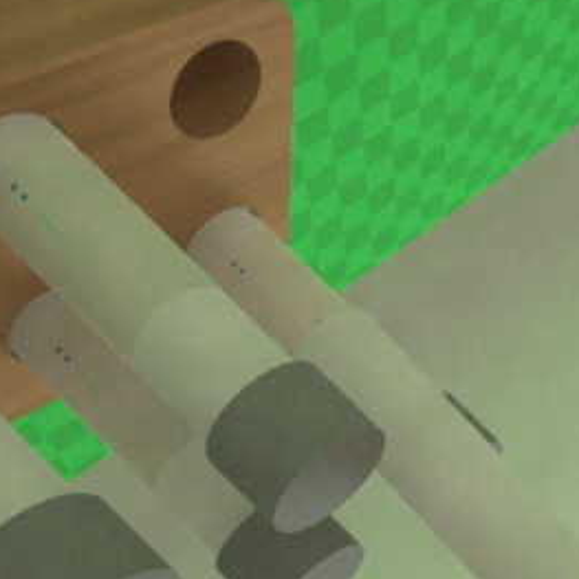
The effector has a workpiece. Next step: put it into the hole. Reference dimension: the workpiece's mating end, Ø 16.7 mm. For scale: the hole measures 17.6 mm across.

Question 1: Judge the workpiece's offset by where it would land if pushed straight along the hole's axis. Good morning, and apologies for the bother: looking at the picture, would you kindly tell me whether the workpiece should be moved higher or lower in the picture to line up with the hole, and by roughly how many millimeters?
Higher, by 17 mm
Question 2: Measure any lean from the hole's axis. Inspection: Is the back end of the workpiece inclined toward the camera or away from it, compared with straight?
The back end is inclined 2° toward the camera.
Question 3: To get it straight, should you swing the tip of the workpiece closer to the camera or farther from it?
closer
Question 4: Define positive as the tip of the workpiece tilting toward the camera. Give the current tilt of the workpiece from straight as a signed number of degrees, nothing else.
-2
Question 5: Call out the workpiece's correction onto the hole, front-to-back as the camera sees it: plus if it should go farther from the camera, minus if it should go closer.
-8 mm
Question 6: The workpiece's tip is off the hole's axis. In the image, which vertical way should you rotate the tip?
Down
